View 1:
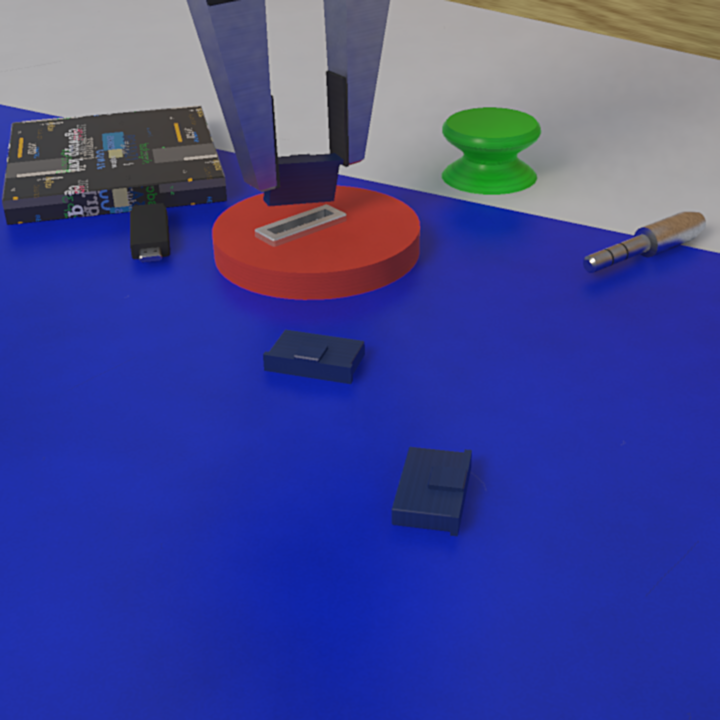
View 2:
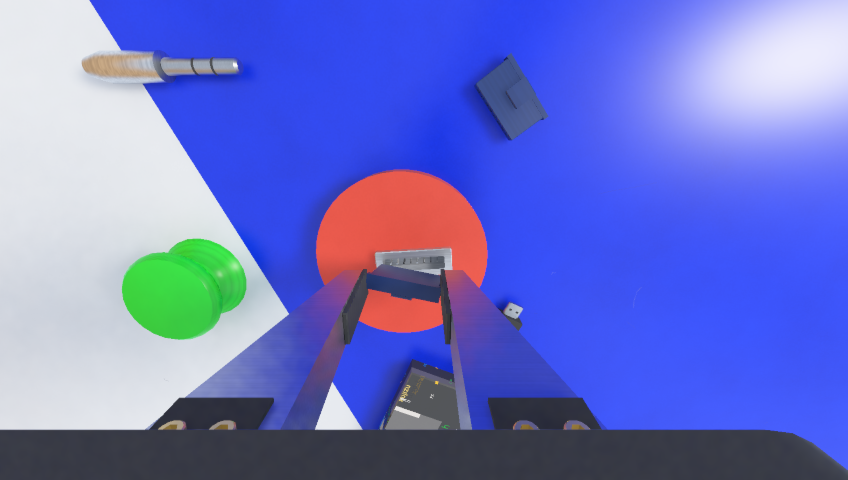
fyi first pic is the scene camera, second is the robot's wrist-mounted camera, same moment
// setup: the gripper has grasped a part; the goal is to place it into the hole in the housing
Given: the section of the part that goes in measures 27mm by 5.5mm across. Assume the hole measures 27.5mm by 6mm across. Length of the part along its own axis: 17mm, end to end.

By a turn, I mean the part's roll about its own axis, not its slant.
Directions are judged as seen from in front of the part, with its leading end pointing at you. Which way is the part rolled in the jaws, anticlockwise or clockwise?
anticlockwise

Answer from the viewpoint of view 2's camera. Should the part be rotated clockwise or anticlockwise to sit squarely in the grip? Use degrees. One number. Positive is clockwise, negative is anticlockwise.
-9

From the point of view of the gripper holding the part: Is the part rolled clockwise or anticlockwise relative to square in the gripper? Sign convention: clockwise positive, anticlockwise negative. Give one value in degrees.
9

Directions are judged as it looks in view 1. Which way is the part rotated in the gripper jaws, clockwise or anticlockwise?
clockwise
